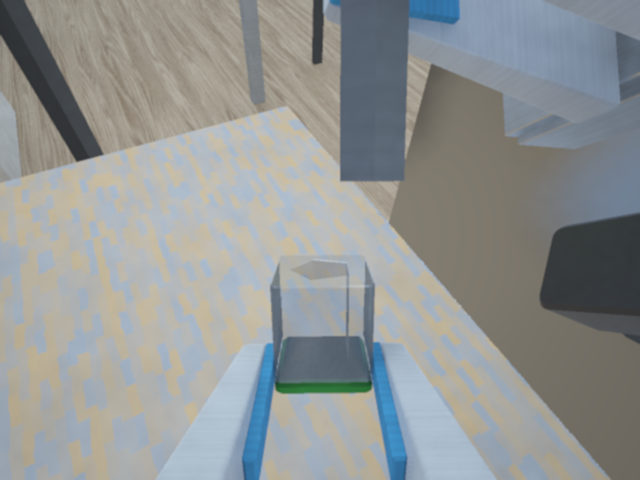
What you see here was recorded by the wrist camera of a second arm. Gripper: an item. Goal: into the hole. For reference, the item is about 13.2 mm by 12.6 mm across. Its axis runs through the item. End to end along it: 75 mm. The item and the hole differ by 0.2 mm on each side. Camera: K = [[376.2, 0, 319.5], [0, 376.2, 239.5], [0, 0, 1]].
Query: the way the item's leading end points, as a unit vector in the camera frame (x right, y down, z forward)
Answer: [0.01, 0.99, 0.16]

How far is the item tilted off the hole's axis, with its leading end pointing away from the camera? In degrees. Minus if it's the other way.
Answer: -5.9

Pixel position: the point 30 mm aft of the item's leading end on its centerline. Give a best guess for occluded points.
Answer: (373, 28)

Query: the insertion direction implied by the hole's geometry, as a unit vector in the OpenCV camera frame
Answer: [0.01, 0.96, 0.26]

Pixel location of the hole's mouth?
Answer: (322, 268)

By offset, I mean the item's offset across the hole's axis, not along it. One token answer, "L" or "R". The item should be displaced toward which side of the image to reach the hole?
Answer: L

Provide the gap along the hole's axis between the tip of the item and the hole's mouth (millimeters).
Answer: 19.8 mm

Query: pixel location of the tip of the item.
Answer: (371, 181)

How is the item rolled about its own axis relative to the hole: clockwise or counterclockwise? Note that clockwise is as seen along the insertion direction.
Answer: counterclockwise

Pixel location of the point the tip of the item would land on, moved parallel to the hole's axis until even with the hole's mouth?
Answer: (369, 268)
